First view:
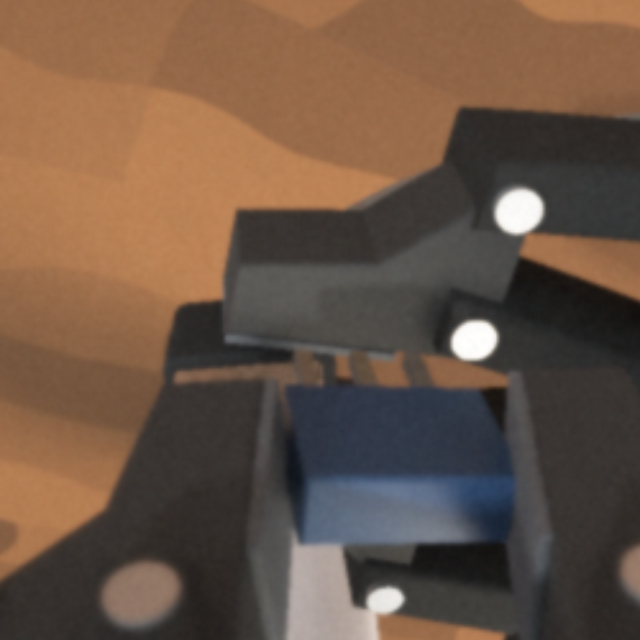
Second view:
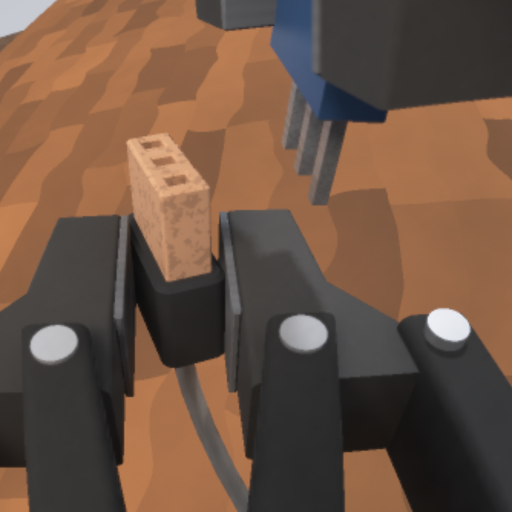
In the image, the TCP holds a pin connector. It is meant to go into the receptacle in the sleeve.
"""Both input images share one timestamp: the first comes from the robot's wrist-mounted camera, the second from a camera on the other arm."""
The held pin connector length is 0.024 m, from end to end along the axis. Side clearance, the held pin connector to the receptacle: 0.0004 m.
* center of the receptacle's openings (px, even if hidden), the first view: (245, 451)
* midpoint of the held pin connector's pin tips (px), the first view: (357, 357)
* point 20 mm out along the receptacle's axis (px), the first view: (235, 597)
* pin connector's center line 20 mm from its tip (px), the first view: (401, 483)
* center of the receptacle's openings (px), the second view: (164, 159)
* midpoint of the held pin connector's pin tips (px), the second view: (302, 171)
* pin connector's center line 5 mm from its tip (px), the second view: (311, 129)
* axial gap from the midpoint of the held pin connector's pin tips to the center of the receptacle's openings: 2 mm
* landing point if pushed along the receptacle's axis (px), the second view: (301, 187)
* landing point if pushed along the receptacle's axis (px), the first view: (356, 347)
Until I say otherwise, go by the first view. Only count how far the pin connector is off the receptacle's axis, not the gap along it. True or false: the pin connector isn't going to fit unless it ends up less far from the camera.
False
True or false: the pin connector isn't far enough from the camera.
True
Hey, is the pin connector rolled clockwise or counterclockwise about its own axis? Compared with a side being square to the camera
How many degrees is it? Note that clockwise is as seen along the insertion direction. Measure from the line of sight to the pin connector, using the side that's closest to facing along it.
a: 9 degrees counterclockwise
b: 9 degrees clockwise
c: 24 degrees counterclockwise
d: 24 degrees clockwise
d
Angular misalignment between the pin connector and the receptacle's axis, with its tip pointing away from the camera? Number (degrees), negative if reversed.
5
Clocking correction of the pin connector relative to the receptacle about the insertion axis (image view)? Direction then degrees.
CCW 10 deg
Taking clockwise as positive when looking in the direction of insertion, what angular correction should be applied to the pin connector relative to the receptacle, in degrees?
-10°
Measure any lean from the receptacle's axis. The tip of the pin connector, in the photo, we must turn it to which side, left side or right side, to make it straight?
right
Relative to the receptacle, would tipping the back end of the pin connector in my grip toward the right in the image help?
No
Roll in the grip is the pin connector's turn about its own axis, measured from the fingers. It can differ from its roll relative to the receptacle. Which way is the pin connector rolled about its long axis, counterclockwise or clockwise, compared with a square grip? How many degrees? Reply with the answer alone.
clockwise, 10 degrees
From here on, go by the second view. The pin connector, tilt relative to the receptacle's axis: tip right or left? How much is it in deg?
left, 7 degrees
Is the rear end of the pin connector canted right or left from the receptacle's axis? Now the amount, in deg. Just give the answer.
right, 7 degrees
